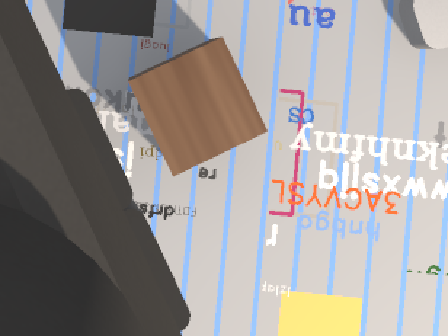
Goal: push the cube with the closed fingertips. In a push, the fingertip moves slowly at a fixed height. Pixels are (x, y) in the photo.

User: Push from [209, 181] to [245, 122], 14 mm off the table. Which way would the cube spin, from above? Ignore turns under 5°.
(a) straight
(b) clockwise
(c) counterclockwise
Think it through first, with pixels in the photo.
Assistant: In the photo, it goes mostly up.
The center of mass is at [192, 102].
The push's line passes right of the center of mass.
Pushing up, right of the center of mass, turns it counterclockwise.
Answer: c
